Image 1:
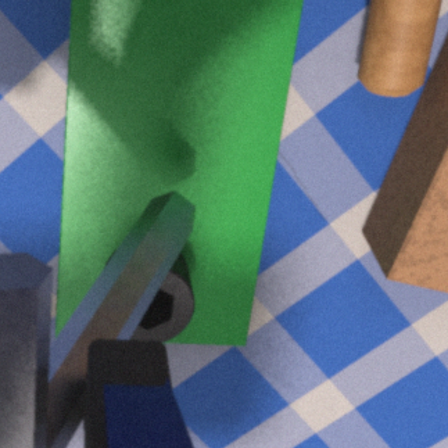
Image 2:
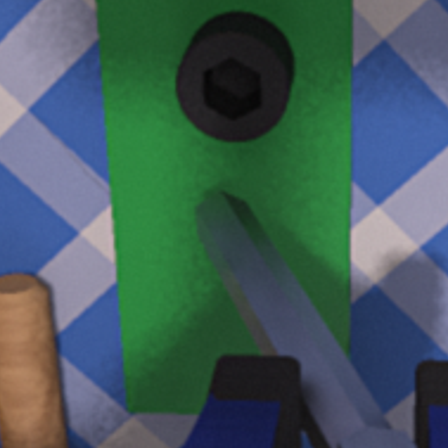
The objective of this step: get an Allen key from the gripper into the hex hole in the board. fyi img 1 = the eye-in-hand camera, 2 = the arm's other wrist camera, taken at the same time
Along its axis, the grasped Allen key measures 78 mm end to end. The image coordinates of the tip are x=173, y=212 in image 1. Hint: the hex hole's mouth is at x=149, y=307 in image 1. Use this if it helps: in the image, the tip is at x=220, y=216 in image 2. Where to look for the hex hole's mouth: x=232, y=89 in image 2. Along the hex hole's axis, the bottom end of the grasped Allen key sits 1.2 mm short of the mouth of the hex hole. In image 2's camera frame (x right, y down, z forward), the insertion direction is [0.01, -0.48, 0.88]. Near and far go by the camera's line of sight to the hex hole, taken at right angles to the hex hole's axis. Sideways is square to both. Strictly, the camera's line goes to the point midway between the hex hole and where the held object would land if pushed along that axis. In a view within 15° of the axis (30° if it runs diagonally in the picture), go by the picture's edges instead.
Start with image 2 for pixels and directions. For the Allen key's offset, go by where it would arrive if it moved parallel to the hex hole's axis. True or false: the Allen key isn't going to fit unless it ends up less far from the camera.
True
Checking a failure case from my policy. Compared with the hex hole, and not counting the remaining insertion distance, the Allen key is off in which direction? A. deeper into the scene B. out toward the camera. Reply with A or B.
A
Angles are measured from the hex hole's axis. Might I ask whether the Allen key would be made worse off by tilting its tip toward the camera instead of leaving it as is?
No
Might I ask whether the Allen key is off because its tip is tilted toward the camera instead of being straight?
No
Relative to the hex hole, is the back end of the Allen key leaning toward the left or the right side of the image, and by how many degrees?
Toward the right side, 18.0 degrees
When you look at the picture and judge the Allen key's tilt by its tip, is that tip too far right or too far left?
The tip is too far left.
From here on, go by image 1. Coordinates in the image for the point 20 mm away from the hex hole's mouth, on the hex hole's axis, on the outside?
x=158, y=369
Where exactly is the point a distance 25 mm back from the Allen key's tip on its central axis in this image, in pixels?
x=130, y=280
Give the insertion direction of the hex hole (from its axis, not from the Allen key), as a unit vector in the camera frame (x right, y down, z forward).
[0.01, -0.57, 0.82]
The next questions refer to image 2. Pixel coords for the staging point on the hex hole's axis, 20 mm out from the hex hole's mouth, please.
x=214, y=140
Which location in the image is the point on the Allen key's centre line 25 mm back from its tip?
x=262, y=287
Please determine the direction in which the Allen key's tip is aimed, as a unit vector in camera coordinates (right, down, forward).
[-0.33, -0.45, 0.83]
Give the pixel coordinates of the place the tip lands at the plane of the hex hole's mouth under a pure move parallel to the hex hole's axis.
x=221, y=212
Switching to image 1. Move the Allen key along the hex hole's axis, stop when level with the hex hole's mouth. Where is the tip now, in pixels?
x=172, y=209
